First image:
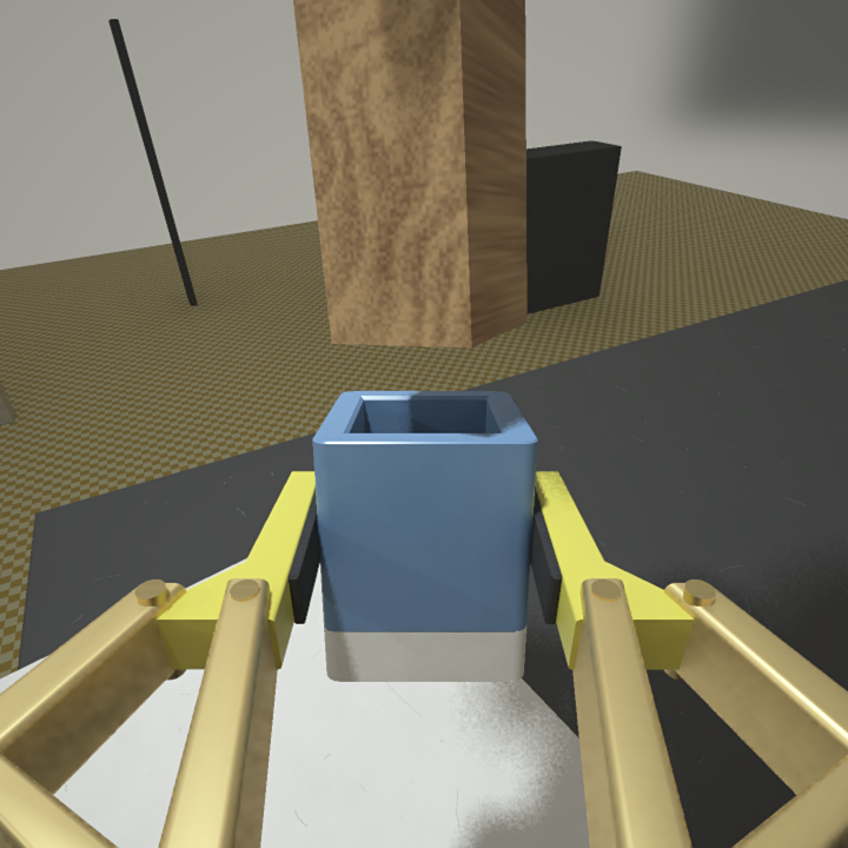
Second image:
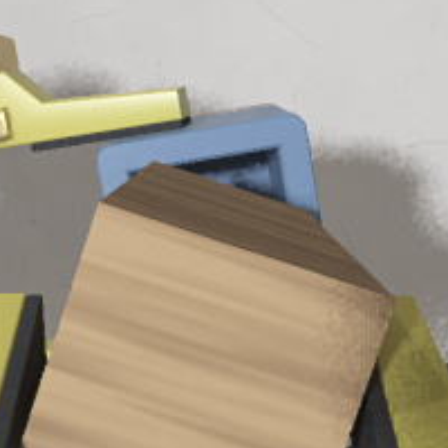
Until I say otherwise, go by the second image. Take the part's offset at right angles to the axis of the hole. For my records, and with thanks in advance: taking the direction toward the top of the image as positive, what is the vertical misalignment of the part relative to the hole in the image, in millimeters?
-2.4 mm

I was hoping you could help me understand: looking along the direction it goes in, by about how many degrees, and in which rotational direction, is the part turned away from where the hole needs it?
28° clockwise

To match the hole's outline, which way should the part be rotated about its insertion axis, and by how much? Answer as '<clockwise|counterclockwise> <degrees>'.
counterclockwise 28

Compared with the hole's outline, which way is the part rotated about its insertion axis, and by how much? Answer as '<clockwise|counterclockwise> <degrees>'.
clockwise 28

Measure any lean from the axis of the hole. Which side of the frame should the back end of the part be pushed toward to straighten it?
Right

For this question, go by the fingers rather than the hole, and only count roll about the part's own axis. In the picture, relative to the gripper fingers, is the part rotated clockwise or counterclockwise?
It's rotated clockwise.

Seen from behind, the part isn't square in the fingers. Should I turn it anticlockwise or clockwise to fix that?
anticlockwise

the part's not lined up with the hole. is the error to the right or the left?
to the left

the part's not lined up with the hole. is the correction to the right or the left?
to the right

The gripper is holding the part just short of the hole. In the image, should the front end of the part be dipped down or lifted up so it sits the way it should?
up

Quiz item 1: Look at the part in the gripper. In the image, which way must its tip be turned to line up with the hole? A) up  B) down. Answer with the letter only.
A

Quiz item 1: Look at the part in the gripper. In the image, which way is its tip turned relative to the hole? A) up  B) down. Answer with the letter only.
B
